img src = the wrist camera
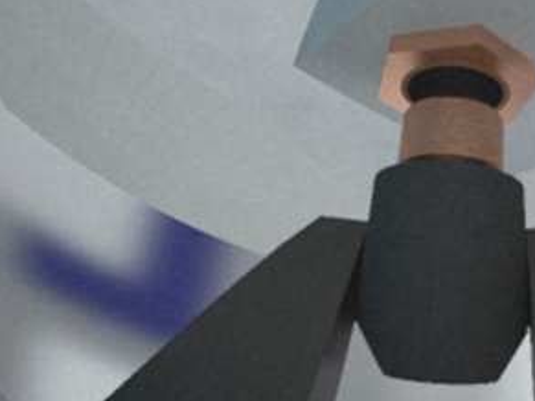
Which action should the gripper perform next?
It's lined up and straight, so guide it straight in.
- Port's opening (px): (455, 93)
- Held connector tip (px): (454, 110)
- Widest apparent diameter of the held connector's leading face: 68 px
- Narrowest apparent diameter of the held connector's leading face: 34 px
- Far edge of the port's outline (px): (453, 117)
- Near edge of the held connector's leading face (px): (455, 92)
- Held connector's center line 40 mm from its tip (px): (440, 363)
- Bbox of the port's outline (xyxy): [406, 65, 503, 117]
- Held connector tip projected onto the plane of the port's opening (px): (455, 94)
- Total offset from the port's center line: 0 mm
